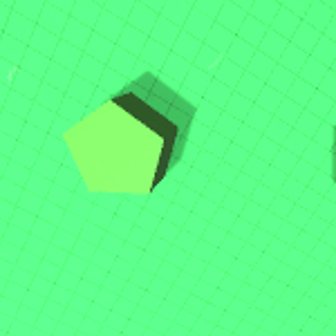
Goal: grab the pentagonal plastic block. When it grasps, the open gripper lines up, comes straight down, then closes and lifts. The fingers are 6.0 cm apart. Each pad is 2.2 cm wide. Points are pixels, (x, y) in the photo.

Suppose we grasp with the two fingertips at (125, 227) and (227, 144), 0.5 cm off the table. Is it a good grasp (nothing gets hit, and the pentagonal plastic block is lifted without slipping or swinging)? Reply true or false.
false
